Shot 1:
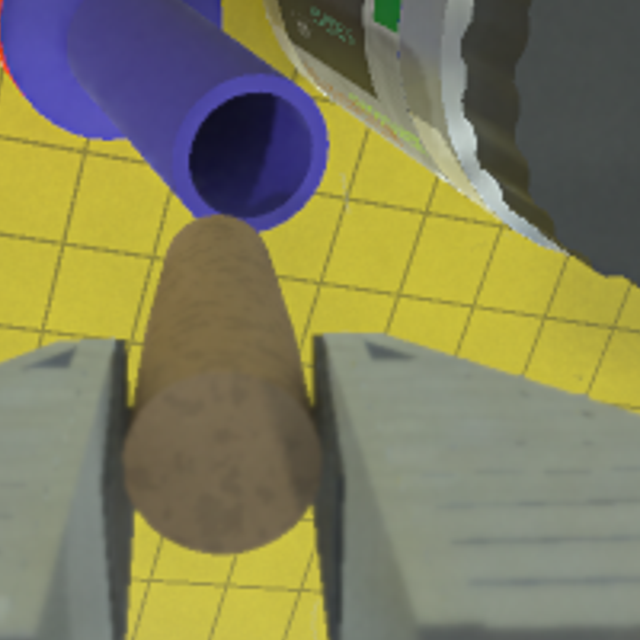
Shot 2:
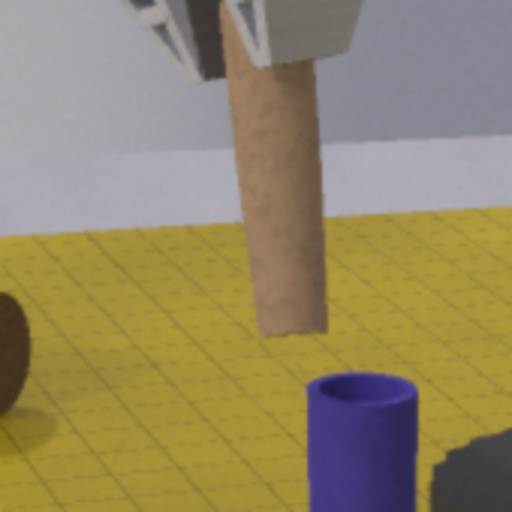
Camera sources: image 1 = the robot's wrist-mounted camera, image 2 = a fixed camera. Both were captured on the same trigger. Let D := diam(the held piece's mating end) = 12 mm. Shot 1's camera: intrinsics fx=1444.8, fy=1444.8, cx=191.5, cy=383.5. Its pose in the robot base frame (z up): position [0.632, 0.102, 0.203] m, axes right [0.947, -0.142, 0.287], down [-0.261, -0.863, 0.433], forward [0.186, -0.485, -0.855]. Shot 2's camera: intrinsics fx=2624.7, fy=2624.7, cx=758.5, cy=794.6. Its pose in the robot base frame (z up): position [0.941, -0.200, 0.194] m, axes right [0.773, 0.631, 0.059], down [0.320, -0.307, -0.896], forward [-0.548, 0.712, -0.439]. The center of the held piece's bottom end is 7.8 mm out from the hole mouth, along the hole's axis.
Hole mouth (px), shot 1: x=251, y=156
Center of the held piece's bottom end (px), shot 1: x=217, y=266
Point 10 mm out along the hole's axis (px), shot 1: x=287, y=189
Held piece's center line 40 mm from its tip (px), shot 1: x=221, y=430
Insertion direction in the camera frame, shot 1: [-0.29, -0.43, 0.85]
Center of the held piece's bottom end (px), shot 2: x=293, y=333
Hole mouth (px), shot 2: x=362, y=388
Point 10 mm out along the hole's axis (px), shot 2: x=361, y=321
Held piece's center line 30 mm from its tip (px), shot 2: x=274, y=118
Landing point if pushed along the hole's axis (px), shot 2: x=294, y=386
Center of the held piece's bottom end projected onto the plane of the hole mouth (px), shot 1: x=193, y=237
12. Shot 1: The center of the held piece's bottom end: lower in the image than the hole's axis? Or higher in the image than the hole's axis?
Lower
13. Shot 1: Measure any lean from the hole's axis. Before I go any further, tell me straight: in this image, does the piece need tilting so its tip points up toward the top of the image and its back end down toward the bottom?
Yes
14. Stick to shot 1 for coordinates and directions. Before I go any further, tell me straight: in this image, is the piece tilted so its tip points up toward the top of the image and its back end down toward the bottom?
No
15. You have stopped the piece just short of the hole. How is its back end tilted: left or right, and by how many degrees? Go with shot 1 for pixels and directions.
Left, 17°
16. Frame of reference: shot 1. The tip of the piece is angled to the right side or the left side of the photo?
It is angled to the right side.
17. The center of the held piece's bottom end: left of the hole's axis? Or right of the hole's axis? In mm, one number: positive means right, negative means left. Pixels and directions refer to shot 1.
-5.9
